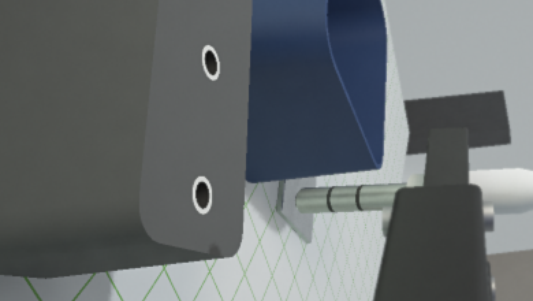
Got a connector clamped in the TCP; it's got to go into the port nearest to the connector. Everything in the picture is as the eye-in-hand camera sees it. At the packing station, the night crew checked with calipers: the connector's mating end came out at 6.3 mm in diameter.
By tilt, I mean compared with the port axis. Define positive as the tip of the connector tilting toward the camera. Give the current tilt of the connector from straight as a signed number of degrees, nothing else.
-14.0
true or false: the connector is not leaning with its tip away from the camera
false
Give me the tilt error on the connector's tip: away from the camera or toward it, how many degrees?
Away from the camera, 14.0°
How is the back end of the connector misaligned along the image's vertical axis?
Tilted down
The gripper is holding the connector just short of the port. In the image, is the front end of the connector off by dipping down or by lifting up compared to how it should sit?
up
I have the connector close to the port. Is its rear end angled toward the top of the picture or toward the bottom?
Bottom
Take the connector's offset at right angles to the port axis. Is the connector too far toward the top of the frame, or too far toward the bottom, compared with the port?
Too far toward the bottom
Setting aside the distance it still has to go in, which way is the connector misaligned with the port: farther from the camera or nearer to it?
Nearer
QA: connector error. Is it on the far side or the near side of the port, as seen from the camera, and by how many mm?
Near side, 2.2 mm
